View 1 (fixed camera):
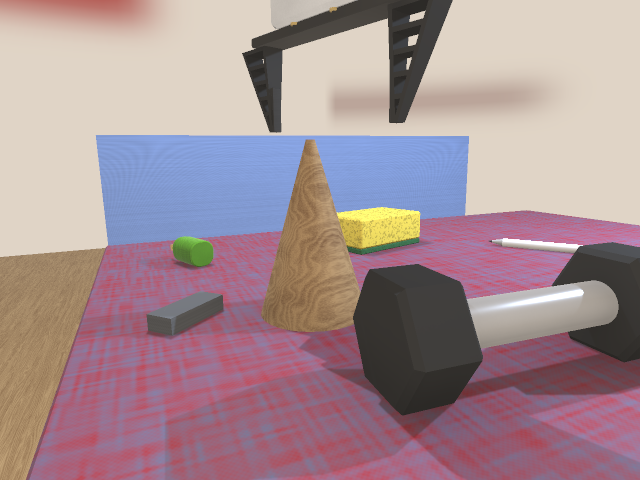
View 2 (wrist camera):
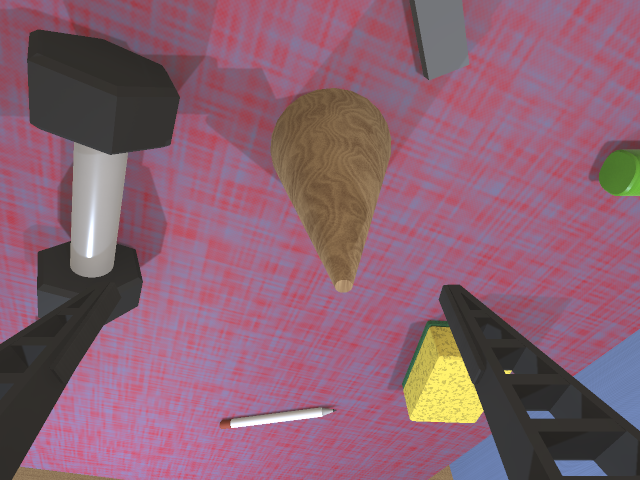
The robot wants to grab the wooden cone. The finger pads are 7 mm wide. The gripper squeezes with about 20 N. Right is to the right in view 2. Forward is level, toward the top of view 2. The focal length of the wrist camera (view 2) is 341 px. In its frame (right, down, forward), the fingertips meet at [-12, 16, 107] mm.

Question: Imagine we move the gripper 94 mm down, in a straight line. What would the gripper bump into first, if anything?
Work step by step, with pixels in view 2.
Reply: Path of the gripper's tip: [281, 290] to [295, 167]
Height above the table: 125 mm to 32 mm
After 63 mm, the body of the gripper hits the wooden cone at [343, 292].
Answer: The wooden cone

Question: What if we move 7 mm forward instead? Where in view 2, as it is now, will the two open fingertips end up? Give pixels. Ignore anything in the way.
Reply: [110, 271] and [445, 274]

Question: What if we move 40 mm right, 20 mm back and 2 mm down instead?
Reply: [254, 327] and [538, 328]

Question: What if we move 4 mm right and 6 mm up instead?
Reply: [122, 302] and [458, 304]

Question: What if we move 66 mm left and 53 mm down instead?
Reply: [23, 205] and [255, 207]
